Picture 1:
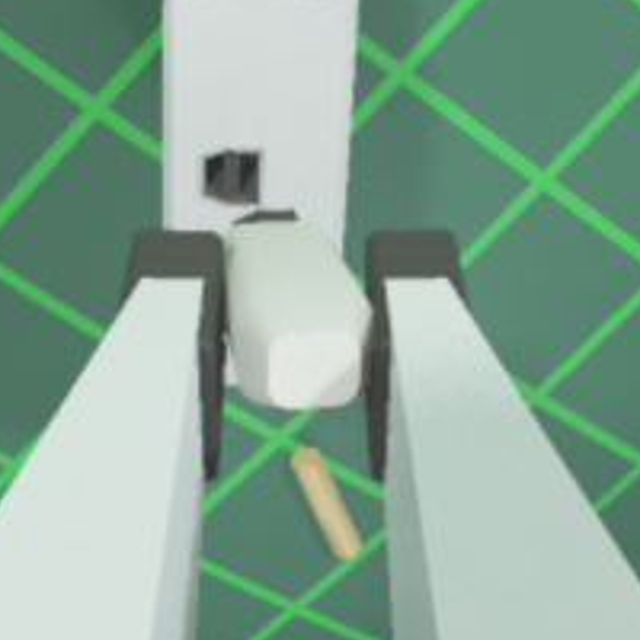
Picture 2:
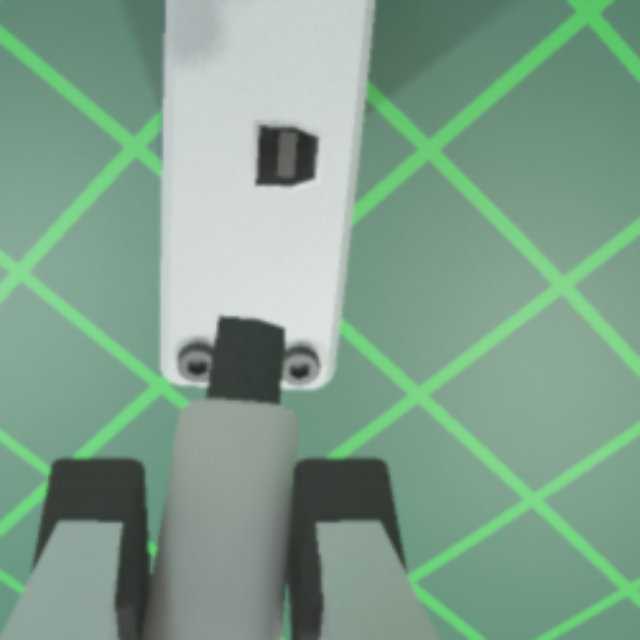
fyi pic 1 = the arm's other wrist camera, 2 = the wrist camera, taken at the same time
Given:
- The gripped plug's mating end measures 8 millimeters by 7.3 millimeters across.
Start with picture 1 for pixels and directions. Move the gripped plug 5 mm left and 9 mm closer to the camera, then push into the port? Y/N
No. That move goes the wrong way. Swing the gripped plug's tail end 5.6° left and 18.5° farther from the camera, pivoting on its tip. Twist it 2.2° clockwise, as seen from its tail end. Move the gripped plug 5 mm left and 9 mm farther from the camera. Then push it straight in.
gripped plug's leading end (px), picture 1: (263, 242)
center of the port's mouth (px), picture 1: (230, 177)
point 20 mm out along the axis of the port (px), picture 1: (224, 255)
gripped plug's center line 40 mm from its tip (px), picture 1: (307, 352)
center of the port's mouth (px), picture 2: (287, 156)
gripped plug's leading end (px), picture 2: (252, 339)
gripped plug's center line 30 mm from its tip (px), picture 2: (219, 586)
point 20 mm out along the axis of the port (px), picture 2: (297, 226)
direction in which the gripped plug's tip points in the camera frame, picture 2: [0.12, -0.81, 0.57]
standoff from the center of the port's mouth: 30 mm
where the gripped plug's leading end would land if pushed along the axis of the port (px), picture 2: (246, 216)
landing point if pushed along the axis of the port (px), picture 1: (267, 123)
